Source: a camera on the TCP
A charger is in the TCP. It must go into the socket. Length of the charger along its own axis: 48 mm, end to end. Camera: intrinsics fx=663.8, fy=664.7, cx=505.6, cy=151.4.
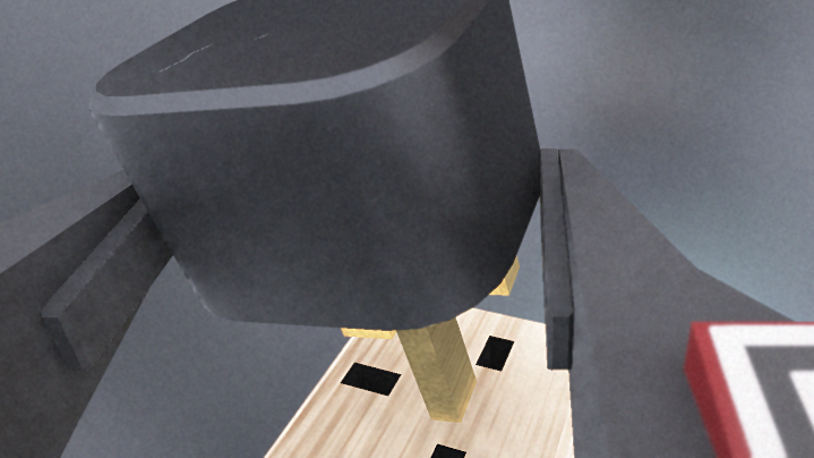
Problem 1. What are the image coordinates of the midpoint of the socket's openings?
[414, 390]
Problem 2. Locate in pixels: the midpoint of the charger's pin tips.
[420, 332]
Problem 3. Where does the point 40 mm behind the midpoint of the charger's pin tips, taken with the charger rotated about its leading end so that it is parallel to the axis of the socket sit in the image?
[391, 76]
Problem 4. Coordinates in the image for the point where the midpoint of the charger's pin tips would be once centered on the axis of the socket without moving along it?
[406, 329]
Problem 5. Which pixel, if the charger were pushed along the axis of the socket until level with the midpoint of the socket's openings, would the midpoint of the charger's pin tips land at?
[427, 393]
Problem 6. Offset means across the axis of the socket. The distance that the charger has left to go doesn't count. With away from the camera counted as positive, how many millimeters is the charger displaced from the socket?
-1.2 mm
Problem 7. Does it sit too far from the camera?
No.
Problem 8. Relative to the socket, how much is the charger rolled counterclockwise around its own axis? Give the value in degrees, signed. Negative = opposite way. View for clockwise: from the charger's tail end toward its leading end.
+3
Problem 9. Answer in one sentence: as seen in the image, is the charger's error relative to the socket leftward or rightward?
Its error is rightward.
